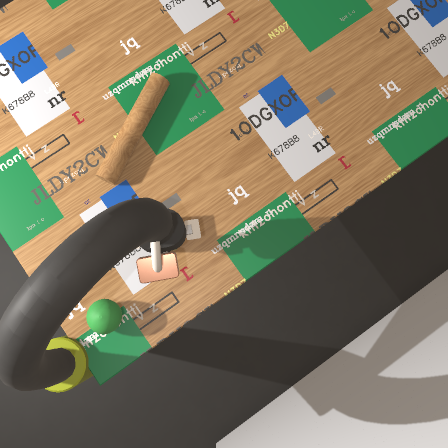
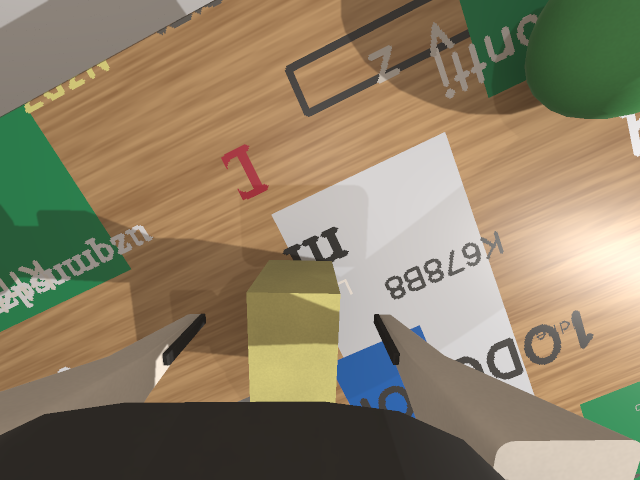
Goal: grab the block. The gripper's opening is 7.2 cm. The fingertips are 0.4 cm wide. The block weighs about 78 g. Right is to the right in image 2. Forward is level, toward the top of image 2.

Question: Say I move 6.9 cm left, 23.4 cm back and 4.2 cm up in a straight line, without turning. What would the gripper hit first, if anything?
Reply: Nothing
